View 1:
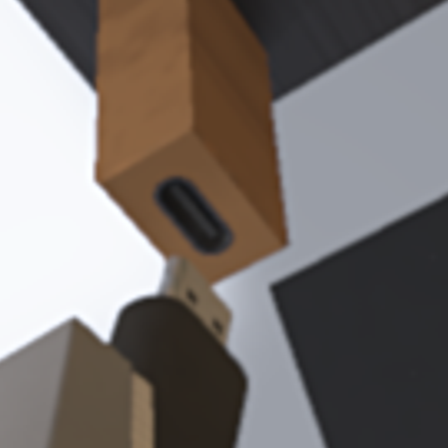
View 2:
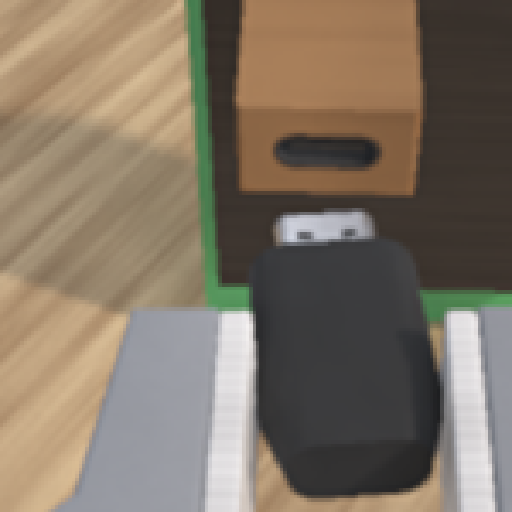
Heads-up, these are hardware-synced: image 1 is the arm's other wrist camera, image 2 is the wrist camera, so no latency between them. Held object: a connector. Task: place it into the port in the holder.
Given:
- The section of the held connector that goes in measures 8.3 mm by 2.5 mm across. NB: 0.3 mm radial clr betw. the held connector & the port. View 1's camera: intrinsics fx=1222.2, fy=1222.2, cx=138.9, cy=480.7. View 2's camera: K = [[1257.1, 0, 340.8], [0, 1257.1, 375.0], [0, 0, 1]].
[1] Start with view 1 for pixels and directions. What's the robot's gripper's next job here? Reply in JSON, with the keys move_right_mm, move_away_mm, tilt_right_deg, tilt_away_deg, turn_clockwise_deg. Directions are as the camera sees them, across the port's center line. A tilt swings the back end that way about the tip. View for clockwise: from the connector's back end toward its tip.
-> {"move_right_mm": -0.2, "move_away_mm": -0.2, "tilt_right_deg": 12, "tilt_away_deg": -1, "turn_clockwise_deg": 2}
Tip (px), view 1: (199, 289)
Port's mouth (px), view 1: (194, 217)
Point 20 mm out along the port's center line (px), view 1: (201, 377)
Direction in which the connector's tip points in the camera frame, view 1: [0.20, -0.78, 0.60]
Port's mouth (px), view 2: (327, 152)
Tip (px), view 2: (323, 225)
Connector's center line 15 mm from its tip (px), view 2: (340, 333)
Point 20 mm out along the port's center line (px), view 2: (325, 317)
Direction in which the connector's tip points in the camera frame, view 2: [-0.09, -0.64, 0.77]
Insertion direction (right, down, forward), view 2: [0.00, -0.77, 0.64]
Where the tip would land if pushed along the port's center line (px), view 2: (324, 152)
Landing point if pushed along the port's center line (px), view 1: (196, 218)
